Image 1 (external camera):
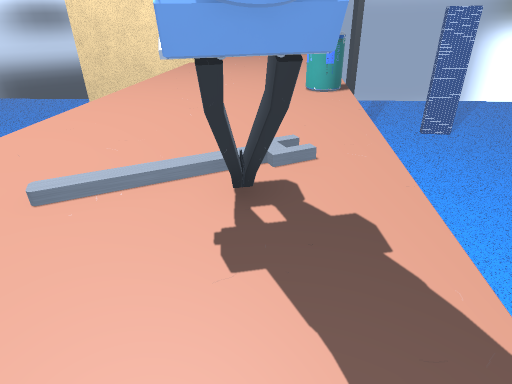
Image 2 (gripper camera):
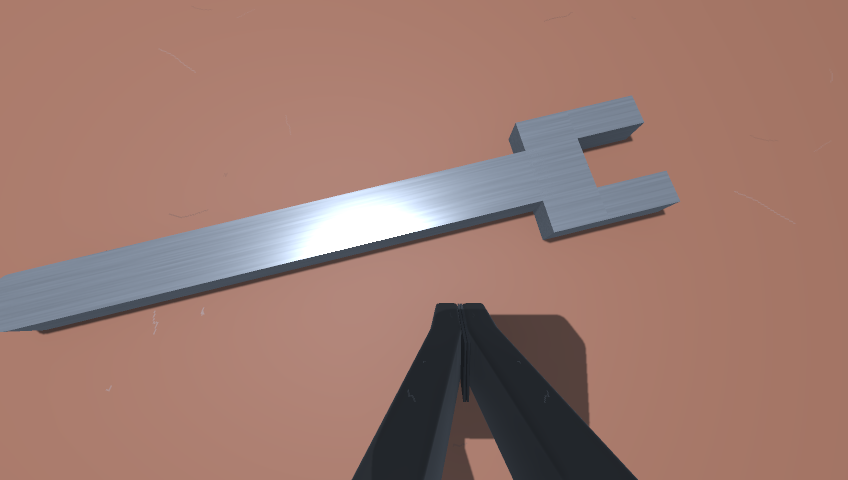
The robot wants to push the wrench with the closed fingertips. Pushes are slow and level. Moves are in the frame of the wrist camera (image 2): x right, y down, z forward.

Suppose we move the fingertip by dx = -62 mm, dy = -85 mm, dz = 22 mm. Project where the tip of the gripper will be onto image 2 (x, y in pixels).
[316, 125]

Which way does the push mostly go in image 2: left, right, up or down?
up

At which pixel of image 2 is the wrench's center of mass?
[367, 220]

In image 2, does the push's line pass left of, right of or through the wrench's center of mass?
Right of it

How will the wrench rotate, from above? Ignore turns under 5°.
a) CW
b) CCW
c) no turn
b
